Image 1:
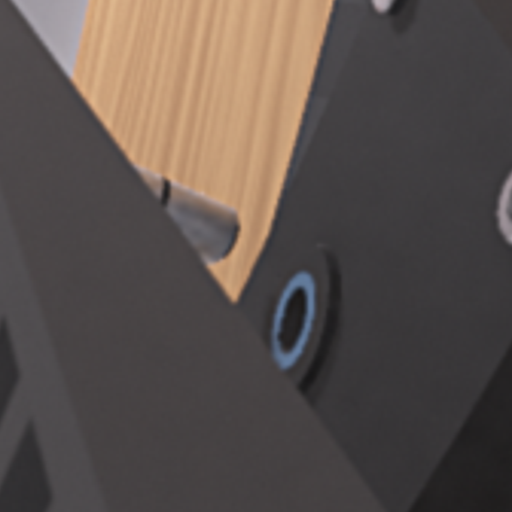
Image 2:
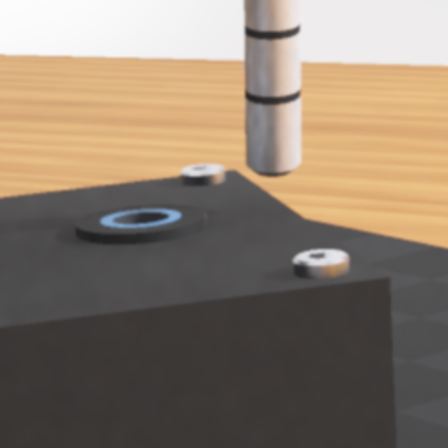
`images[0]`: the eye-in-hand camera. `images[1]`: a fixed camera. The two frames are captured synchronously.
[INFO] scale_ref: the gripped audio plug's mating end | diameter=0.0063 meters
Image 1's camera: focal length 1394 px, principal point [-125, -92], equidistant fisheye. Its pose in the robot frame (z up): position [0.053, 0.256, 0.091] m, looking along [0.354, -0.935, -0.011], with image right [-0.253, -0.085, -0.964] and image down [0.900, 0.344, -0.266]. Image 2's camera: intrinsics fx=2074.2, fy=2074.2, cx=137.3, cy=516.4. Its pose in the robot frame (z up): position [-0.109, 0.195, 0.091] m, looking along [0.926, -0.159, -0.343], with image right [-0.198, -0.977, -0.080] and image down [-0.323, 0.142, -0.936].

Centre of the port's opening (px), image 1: [293, 320]
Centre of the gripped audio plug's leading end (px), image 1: [228, 239]
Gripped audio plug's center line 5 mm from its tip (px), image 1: [188, 221]
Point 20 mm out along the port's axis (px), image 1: [93, 274]
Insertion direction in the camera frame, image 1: [0.96, 0.27, 0.01]
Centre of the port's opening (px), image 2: [140, 218]
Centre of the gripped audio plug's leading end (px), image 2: [272, 170]
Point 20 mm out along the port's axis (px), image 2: [126, 40]
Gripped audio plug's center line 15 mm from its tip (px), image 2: [272, 44]
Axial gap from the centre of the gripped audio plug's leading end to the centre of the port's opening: 3.2 mm
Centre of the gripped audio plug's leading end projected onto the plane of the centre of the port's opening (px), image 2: [274, 197]
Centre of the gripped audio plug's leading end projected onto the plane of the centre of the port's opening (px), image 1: [256, 246]
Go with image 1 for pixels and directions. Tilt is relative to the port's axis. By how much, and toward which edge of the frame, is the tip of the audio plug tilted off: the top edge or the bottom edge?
9.1° toward the bottom edge
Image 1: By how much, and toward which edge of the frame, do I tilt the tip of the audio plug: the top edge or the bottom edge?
9.1° toward the top edge
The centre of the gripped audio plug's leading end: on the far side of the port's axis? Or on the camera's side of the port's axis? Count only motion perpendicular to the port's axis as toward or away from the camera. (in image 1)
Far side
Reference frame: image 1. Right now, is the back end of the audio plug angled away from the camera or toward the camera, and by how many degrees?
Toward the camera, 5.5 degrees
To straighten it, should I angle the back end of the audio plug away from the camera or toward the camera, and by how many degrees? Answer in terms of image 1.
Away from the camera, 5.5 degrees
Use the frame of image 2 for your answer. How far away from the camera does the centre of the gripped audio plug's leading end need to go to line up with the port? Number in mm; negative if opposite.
-6.2
